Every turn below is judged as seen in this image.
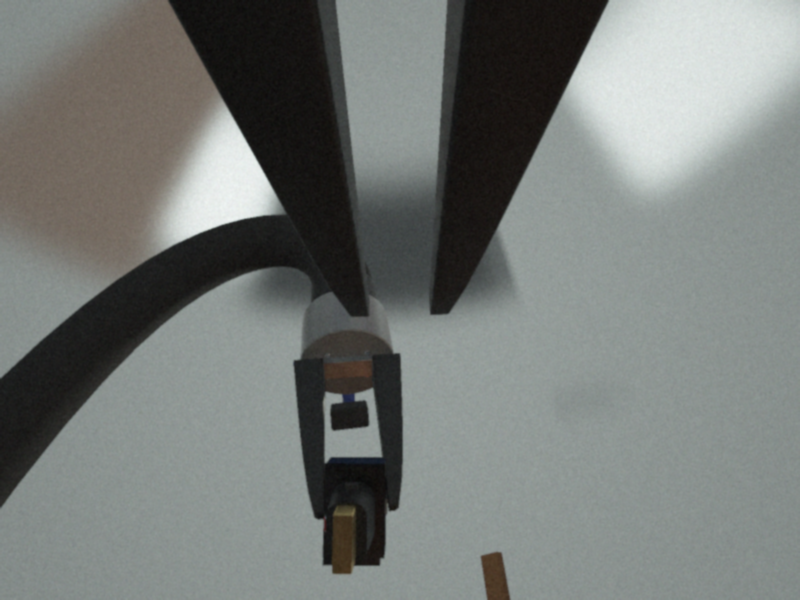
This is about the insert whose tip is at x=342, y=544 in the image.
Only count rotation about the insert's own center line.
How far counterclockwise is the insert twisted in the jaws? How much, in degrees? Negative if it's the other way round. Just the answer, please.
-4

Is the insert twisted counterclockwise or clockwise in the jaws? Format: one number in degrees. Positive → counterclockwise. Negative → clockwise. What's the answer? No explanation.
-4
